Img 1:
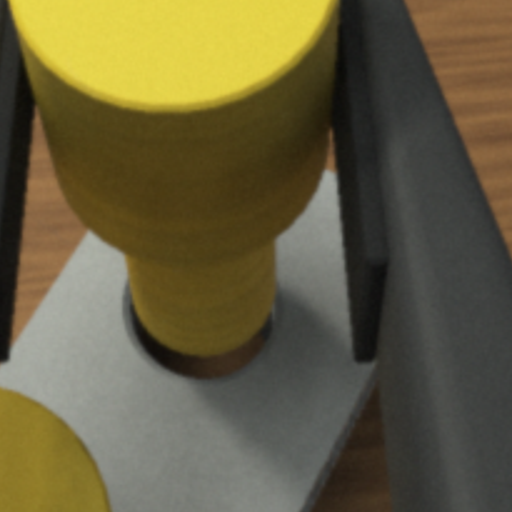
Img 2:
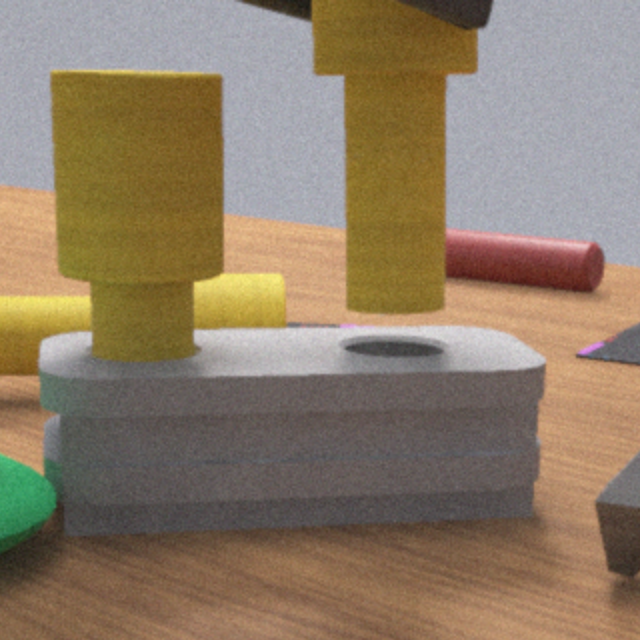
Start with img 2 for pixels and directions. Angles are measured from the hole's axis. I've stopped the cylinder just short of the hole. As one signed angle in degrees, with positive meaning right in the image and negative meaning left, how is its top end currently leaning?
-2°
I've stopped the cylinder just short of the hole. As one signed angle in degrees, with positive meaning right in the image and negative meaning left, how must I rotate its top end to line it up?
2°
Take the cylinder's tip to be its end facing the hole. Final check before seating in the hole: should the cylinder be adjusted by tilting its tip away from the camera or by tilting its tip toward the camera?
It should be adjusted by tilting its tip 2° away from the camera.
